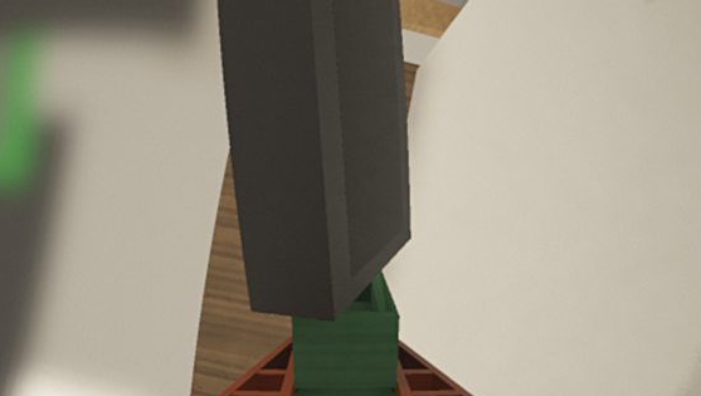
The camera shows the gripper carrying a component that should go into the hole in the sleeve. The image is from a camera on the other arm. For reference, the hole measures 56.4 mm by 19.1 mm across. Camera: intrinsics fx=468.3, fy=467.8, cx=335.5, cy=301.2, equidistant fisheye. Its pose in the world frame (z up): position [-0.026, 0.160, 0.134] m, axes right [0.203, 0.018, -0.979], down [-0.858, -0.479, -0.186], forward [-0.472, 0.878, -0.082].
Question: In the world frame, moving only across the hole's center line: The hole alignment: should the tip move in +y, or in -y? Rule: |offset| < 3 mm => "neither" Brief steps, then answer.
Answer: Move right ≈ -0.6 mm, along [0.21, 0.00, -0.98]
Move away from the camera ≈ 12.4 mm, along [-0.19, 0.98, -0.04]
y: -0.6 × 0.0 + 12.4 × 0.98 = 12.2 mm
So: +y
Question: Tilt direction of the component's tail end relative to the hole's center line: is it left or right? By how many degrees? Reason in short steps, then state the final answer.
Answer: Tip at [346, 269]
50 mm back along its center line: [330, 46]
If it were straight, that would be at [346, 50]
The difference has a component of 15.5 px left
At about 4.66 px/mm, that's 15.5 / 4.66 = 3.3 mm
Its tail end leans asin(3.3 / 50) = 4° that way, so its tip points right
So: Left, 4 degrees
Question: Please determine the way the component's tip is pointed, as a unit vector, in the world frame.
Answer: [-0.96, -0.10, -0.27]
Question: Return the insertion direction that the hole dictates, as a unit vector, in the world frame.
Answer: [-0.96, -0.19, -0.20]
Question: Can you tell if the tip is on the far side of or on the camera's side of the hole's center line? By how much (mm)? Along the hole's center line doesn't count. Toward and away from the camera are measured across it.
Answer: Camera's side, 12.4 mm
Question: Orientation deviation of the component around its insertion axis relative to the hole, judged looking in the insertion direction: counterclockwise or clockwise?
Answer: clockwise
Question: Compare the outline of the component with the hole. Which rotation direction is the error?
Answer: Clockwise
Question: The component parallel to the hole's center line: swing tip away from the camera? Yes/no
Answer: No
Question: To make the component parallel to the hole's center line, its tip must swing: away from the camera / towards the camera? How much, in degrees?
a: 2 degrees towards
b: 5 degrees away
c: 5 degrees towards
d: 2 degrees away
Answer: c
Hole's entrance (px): [343, 276]
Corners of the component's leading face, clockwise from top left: [251, 312], [352, 236], [411, 239], [334, 322]
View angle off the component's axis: 71 degrees
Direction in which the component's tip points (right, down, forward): [0.07, 0.92, 0.39]
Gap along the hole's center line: 5.1 mm
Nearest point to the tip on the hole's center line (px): [343, 257]
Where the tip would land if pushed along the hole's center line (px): [345, 290]
